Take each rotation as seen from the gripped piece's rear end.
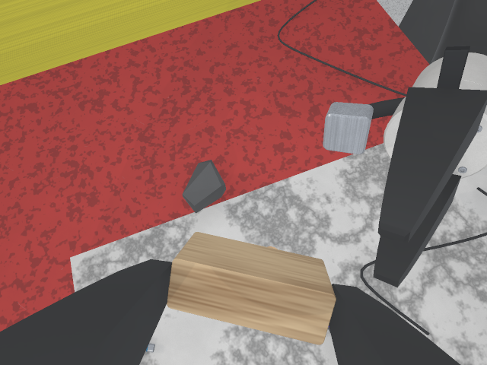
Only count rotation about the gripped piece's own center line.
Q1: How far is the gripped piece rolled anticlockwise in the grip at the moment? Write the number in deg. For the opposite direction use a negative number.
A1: -4
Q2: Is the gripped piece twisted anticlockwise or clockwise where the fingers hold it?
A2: Clockwise
